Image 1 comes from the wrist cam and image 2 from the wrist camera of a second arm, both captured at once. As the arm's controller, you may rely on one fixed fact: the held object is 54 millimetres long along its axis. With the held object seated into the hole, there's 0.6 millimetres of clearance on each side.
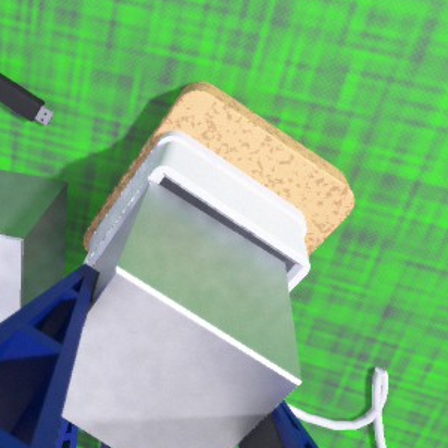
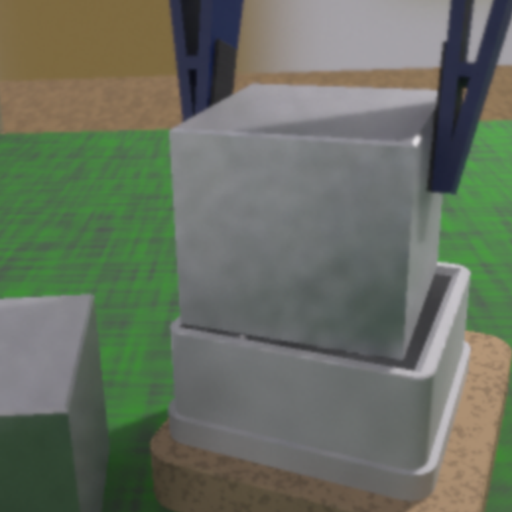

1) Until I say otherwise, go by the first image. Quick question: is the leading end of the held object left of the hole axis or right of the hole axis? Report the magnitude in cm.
0.32 cm left

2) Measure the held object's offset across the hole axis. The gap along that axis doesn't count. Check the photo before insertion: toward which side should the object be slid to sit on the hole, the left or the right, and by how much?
The right, 3.2 mm

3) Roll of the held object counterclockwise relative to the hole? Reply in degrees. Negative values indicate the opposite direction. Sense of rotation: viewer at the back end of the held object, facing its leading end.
2

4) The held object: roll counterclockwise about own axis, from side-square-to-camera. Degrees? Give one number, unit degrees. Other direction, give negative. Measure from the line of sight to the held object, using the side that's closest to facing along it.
-22

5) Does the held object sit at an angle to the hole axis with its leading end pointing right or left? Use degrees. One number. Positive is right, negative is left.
0

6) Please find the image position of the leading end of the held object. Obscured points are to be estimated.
(177, 273)

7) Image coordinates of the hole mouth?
(185, 275)

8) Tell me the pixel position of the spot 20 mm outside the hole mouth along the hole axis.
(179, 311)

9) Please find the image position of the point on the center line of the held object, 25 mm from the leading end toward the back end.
(168, 318)

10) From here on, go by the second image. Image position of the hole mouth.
(328, 296)

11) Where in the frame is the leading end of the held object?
(316, 295)

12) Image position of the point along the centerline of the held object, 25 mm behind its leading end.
(317, 212)

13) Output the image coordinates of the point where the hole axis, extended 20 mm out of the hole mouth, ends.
(329, 230)

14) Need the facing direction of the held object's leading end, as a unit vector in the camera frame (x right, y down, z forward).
[0.04, 0.93, 0.37]

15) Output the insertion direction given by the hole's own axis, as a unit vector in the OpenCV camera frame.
[0.04, 0.93, 0.37]

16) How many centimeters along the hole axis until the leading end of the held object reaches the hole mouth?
0.01 cm

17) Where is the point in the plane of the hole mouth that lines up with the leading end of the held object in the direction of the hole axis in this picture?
(316, 295)

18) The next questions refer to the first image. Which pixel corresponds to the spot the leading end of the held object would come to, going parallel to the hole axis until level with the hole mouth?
(177, 272)
